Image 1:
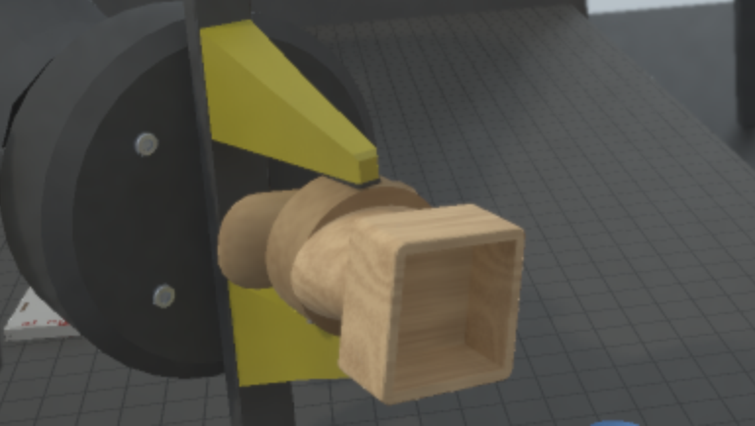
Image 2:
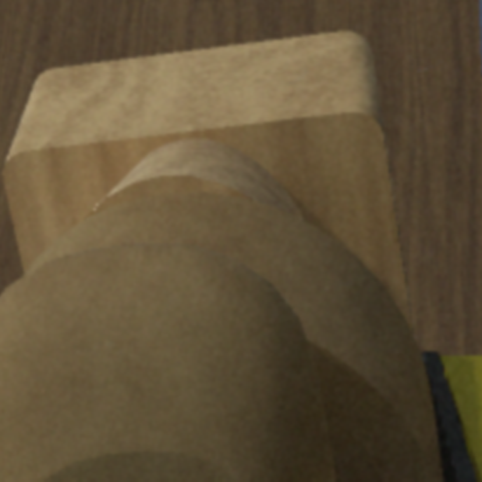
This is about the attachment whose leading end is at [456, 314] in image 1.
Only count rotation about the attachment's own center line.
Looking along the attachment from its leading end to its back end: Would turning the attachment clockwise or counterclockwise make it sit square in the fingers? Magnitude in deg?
9.9 degrees counterclockwise

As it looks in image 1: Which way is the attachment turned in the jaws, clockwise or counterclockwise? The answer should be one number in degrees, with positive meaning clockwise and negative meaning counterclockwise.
9.9

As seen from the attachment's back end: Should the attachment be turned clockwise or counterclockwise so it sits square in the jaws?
clockwise

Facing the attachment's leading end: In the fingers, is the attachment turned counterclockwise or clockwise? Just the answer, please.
clockwise

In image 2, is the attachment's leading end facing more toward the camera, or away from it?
away
